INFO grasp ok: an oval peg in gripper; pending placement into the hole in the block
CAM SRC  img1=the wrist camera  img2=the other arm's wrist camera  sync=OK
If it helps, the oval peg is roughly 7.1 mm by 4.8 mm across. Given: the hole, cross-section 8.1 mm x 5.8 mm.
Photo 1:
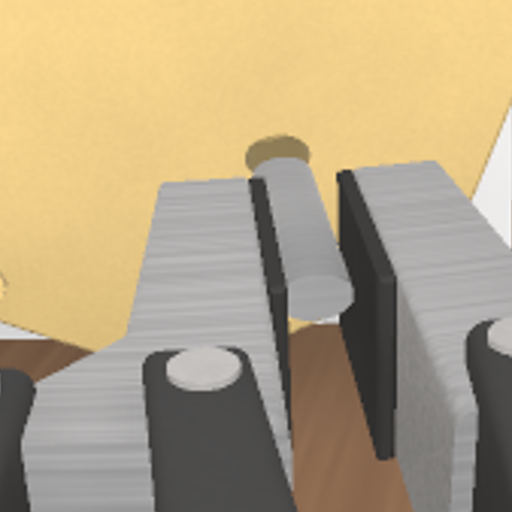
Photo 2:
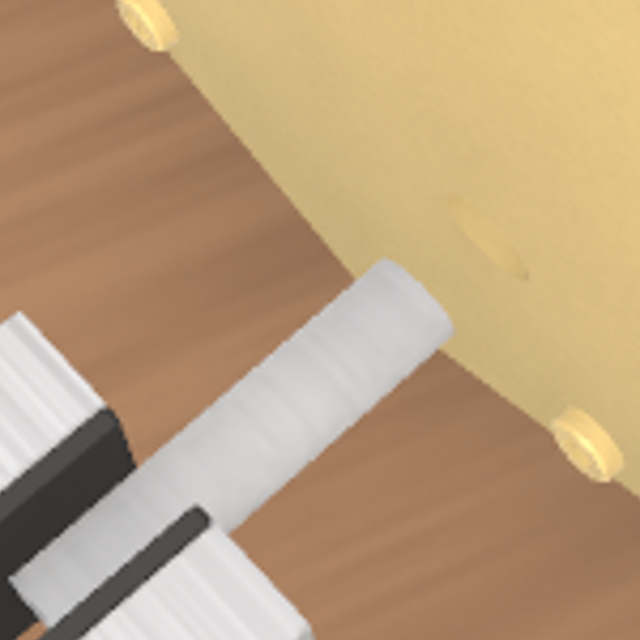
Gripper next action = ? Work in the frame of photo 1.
It's lined up and straight, so slide it straight in.
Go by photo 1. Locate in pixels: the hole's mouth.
(277, 157)
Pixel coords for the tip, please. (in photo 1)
(282, 175)
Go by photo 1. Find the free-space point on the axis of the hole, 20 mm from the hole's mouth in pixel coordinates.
(293, 221)
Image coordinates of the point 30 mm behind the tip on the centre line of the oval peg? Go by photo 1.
(313, 291)
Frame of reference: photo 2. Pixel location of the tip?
(418, 296)
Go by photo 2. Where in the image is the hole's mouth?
(486, 236)
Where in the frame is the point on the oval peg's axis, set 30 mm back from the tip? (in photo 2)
(63, 605)
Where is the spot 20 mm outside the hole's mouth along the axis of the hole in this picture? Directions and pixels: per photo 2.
(259, 430)
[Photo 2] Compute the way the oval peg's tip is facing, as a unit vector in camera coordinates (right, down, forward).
[0.73, -0.60, 0.32]
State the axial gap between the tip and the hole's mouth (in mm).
6.2 mm
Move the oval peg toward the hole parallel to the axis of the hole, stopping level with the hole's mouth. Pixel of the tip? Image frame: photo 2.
(486, 237)
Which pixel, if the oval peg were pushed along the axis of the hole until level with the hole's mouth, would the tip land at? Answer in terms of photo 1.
(277, 157)
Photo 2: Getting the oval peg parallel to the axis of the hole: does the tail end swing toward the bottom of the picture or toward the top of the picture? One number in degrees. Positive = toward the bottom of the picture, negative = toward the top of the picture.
-1
